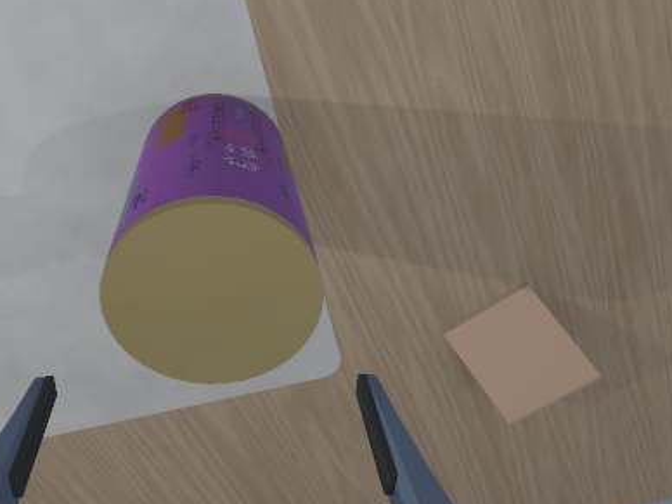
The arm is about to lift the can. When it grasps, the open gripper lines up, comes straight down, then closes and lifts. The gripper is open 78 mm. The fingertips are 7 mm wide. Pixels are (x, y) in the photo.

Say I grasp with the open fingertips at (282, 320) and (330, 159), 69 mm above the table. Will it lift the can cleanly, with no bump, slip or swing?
No.
